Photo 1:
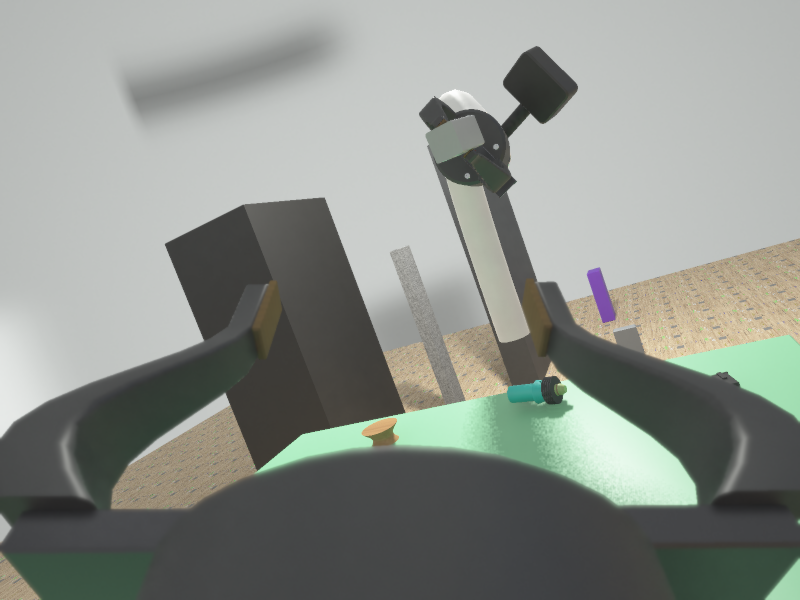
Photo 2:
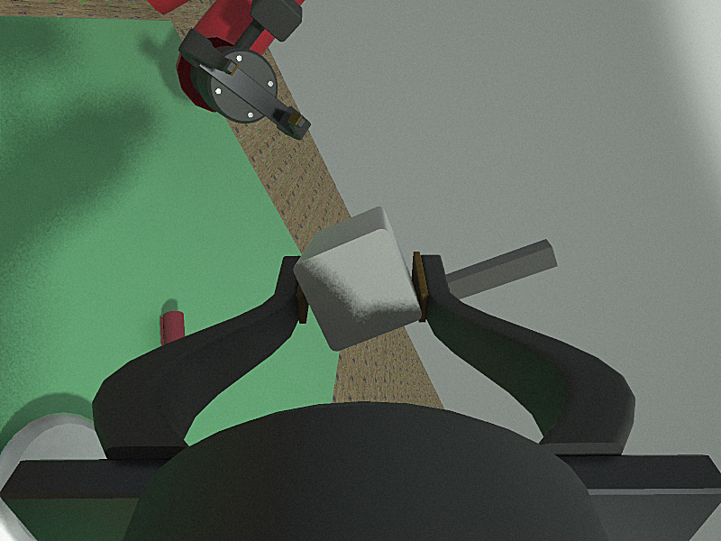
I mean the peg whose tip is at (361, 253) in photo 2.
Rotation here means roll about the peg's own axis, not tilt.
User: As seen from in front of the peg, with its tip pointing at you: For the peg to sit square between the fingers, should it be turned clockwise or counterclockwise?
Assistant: Counterclockwise
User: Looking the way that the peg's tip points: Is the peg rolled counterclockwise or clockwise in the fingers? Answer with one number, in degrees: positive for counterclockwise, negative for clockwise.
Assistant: +23
